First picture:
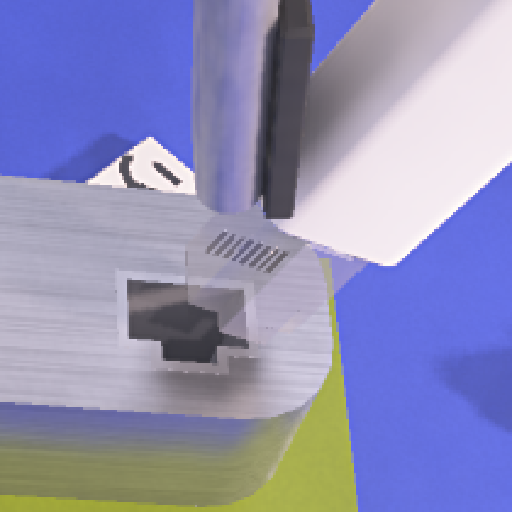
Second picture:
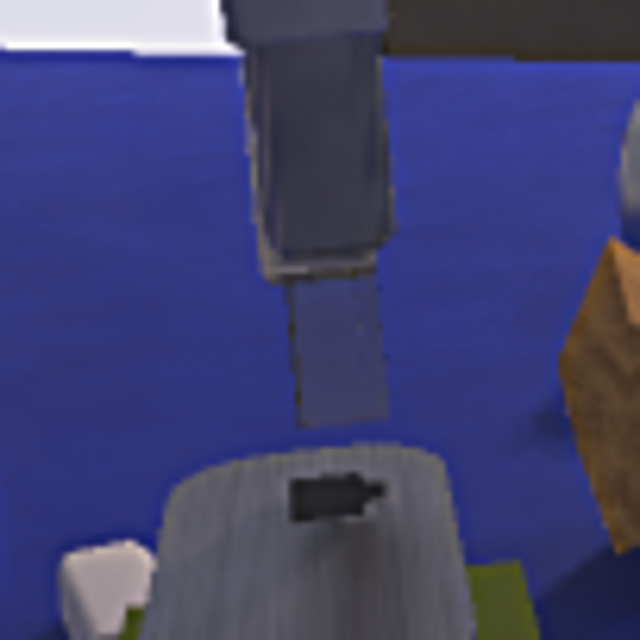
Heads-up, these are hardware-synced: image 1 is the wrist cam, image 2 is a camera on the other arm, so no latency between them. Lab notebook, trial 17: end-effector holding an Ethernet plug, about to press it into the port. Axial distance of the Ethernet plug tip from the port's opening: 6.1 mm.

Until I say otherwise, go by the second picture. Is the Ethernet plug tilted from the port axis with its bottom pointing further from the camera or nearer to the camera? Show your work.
If it were straight, the Ethernet plug would be seen about 72° from end-on
It's seen about 90° from end-on
Its tail end leans 90 - 72 = 18° further from the camera, so its bottom points nearer to the camera
Final answer: nearer
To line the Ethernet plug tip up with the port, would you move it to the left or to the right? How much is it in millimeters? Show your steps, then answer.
Bottom at (334, 425), port at (326, 497)
Gap along the axis ≈ 6.1 mm
Pushed straight in, it lands at (340, 483)
Its miss has a component of 15.7 px to the right
Scale that way ≈ 10.26 px/mm
Offset = 15.7 / 10.26 = 1.5 mm
Final answer: 1.5 mm left
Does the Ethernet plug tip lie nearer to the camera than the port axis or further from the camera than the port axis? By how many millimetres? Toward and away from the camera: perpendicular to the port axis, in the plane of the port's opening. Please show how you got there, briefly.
The second picture: bottom at (334, 425), port at (326, 497)
The first picture: bottom at (236, 292), port at (187, 314)
Let g be the gap along the axis, d the offset away from the second picture's camera, and s the offset to the right in the second picture
s ≈ 1.5 mm
In the second picture it looks 6.9 mm out along the axis: 0.94 g + 0.34 d = 6.9
In the first picture it looks 3.8 mm across the axis (right is positive): 0.94 d + 0.35 s = 3.8
Solving: g = 6.1 mm, d = 3.5 mm
Final answer: 3.5 mm further
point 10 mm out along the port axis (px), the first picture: (209, 252)
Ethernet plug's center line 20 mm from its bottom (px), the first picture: (359, 168)
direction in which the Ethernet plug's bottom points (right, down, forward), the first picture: [-0.47, 0.40, 0.79]
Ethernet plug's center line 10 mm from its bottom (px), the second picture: (325, 325)
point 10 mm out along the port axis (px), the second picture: (315, 400)
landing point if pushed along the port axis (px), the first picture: (221, 328)
